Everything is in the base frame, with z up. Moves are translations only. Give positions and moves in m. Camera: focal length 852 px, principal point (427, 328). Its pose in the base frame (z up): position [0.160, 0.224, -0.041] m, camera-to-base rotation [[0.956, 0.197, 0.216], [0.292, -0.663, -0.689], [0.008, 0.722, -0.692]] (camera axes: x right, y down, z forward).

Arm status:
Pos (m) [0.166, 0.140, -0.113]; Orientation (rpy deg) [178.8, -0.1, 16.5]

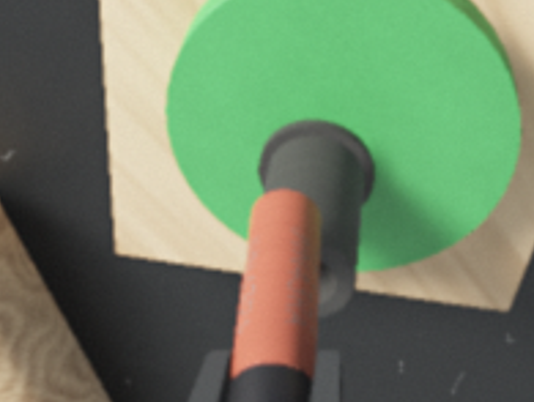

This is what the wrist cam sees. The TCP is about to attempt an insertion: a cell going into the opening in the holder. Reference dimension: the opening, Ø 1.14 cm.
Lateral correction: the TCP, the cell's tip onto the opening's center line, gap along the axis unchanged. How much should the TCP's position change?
[0.005, -0.014, 0.000]

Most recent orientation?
[178.8, -0.1, 16.5]

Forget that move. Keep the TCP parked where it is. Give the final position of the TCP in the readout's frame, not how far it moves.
[0.166, 0.140, -0.113]
